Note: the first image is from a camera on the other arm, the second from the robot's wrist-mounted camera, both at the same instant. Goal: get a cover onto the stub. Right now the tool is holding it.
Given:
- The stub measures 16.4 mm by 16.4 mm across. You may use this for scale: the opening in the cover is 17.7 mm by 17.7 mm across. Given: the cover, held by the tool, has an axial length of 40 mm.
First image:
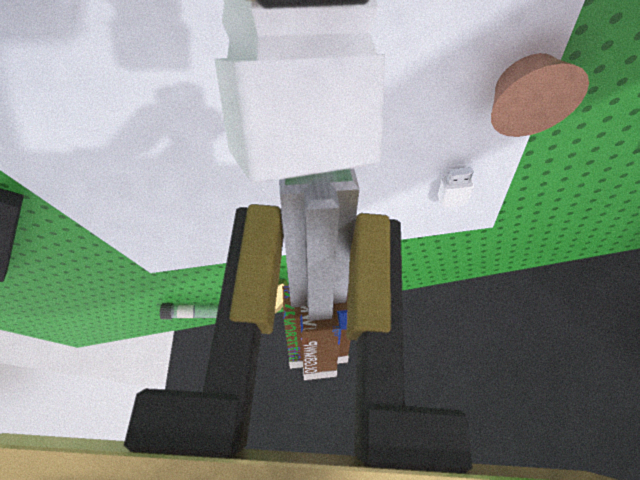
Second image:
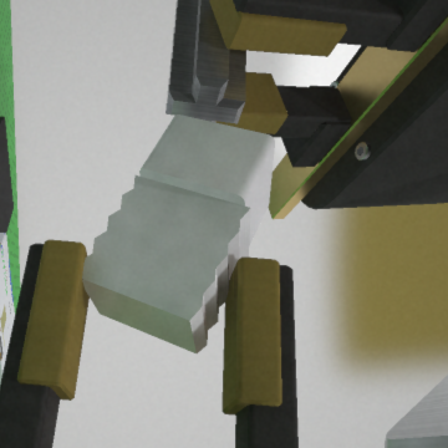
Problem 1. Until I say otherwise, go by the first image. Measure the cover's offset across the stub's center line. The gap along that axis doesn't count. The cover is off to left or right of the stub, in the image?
Left

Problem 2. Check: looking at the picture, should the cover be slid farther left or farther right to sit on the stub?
Farther right

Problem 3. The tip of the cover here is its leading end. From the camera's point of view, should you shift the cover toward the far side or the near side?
The far side

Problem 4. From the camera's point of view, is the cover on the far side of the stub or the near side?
The near side

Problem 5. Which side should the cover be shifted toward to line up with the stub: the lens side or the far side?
the far side

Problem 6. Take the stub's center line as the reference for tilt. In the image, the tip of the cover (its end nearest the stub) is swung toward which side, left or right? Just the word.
right

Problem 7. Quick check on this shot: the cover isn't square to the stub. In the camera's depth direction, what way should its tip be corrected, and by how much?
Away from the camera, 22°

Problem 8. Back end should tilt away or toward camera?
toward

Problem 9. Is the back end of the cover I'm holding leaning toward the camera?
No.
